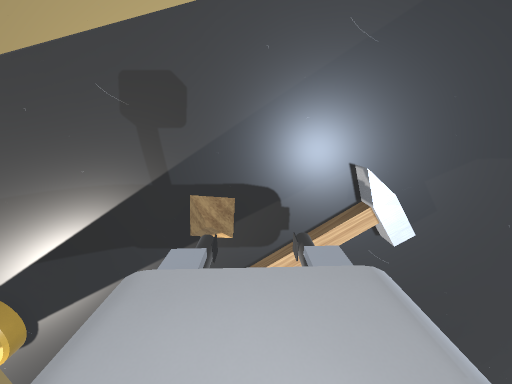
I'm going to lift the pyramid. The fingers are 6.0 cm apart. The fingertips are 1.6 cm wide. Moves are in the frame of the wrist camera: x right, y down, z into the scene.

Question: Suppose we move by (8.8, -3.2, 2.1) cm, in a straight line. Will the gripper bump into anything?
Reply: Yes

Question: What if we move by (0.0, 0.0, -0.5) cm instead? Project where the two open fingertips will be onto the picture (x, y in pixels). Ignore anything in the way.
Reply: (216, 244) and (294, 242)

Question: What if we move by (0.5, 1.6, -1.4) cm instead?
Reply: (221, 269) and (303, 268)

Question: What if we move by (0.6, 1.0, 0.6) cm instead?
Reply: (225, 253) and (298, 251)

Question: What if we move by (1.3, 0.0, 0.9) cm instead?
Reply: (235, 240) and (306, 238)
